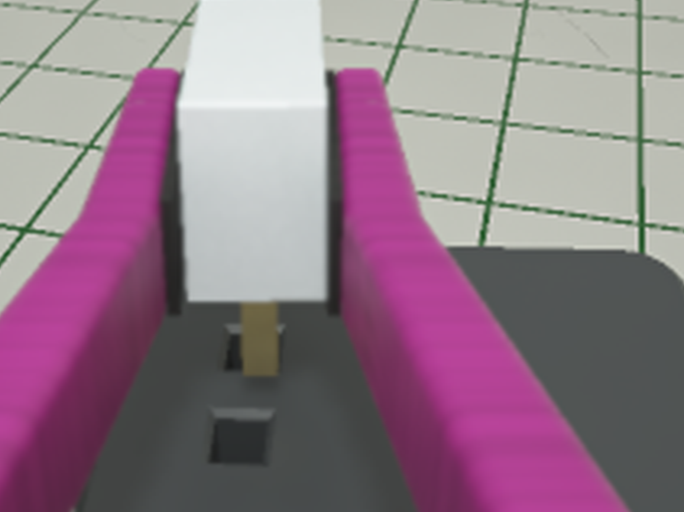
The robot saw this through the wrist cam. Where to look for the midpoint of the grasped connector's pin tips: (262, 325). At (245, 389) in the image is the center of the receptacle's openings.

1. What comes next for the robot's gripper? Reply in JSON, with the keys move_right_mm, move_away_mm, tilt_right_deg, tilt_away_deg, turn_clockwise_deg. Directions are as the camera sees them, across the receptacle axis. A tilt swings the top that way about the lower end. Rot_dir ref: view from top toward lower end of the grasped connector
{"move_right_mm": -2.3, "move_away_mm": -5.5, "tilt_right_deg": -2, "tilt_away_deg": -4, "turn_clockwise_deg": 4}
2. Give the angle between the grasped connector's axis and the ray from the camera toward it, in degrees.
50.9°
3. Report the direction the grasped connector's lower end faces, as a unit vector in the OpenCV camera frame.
[0.01, 0.93, 0.36]
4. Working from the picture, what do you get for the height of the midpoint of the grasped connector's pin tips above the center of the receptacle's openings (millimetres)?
3.5 mm
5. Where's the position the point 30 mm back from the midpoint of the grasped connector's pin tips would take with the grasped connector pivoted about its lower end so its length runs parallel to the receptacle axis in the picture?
(248, 91)
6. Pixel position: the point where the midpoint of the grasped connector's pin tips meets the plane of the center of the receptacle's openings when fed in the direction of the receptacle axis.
(263, 349)
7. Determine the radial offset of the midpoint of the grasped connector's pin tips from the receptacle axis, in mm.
6.0 mm
